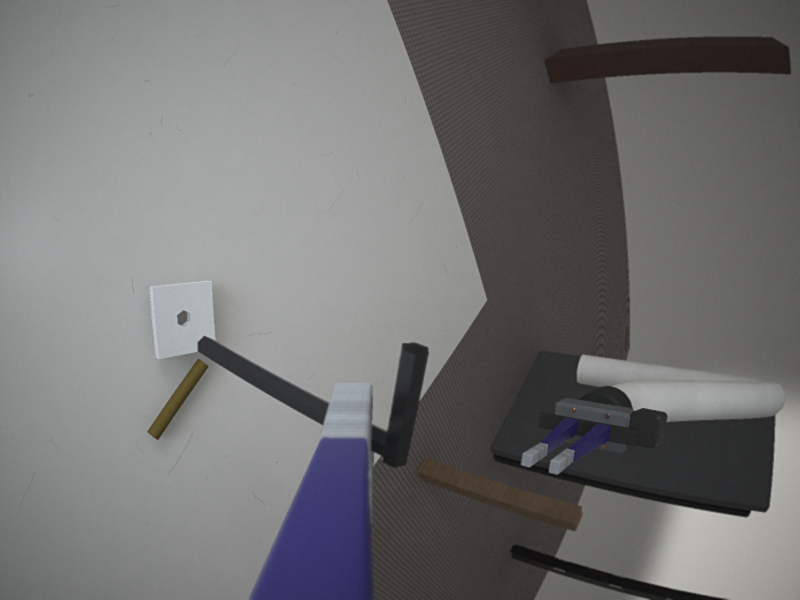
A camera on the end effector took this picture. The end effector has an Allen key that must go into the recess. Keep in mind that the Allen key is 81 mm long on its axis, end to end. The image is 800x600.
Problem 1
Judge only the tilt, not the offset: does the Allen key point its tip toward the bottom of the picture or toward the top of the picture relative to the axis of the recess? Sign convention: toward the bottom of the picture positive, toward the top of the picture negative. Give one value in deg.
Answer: -7
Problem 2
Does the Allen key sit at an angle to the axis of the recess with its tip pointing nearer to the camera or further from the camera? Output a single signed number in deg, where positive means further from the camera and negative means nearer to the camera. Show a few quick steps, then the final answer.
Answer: If it were straight, the Allen key would be seen about 28° from end-on
It's seen about 41° from end-on
Its tail end leans 41 - 28 = 13° further from the camera, so its tip points nearer to the camera
=> -13
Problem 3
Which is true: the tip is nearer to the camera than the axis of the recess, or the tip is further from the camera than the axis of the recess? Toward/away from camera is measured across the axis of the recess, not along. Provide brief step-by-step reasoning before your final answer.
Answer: Tip at (203, 344), recess at (184, 318)
Gap along the axis ≈ 39.6 mm
Pushed straight in, it lands at (164, 327)
Its miss has a component of 15.9 px nearer to the camera
Scale that way ≈ 2.12 px/mm
Offset = 15.9 / 2.12 = 7.5 mm
=> nearer
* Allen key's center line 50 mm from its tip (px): (311, 405)
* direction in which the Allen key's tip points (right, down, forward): [-0.85, -0.27, 0.45]
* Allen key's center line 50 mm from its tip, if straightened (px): (290, 377)
